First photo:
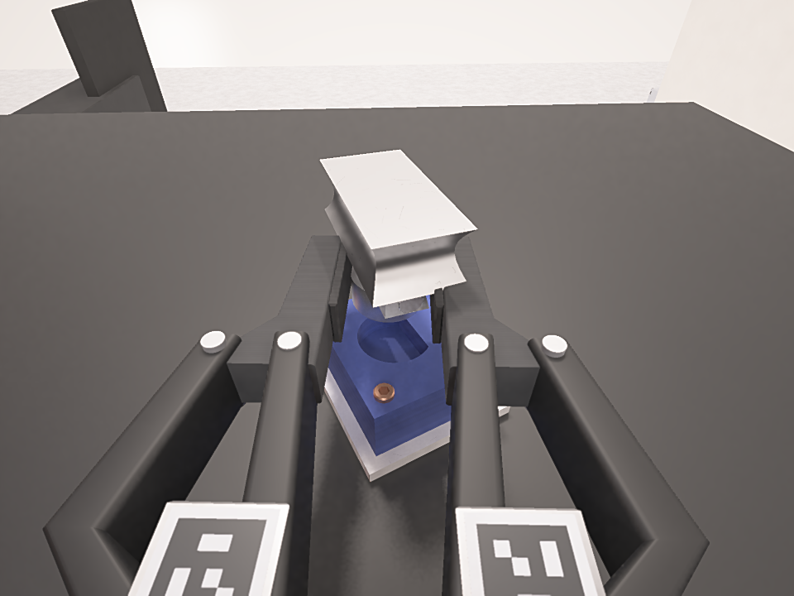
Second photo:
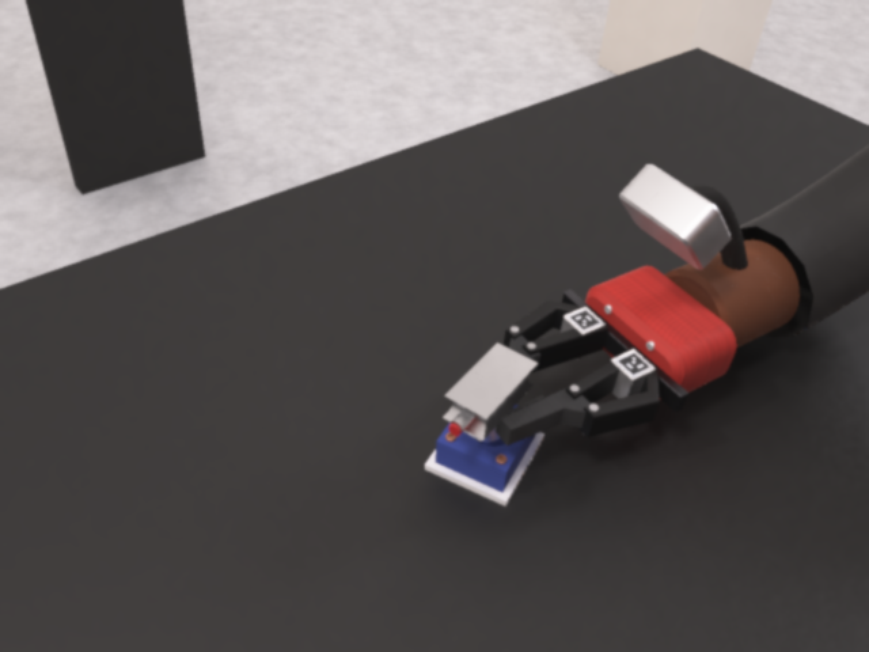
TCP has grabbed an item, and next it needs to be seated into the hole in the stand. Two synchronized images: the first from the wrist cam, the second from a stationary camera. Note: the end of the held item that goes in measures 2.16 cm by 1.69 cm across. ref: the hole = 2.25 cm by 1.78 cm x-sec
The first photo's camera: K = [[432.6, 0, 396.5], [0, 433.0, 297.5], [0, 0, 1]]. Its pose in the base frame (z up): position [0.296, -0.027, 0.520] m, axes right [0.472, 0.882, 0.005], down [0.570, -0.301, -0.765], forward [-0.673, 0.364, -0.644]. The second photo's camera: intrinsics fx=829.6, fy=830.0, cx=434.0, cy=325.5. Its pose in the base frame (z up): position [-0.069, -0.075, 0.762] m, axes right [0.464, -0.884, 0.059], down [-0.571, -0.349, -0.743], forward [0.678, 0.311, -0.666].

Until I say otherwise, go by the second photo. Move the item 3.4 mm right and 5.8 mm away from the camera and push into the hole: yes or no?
No. Turn the item 8° counterclockwise, as seen from its upper end. Then make that move, and guide it straight in.
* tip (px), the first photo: [388, 299]
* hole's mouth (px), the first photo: [394, 334]
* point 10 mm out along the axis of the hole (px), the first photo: [394, 309]
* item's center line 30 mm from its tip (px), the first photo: [388, 209]
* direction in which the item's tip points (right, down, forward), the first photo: [-0.01, 0.77, 0.64]
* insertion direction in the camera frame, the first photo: [0.00, 0.76, 0.64]
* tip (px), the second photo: [485, 426]
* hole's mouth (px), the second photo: [491, 430]
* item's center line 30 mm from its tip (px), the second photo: [491, 386]
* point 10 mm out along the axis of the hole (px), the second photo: [493, 417]
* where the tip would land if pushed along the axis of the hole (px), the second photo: [484, 437]
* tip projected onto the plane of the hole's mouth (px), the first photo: [388, 320]
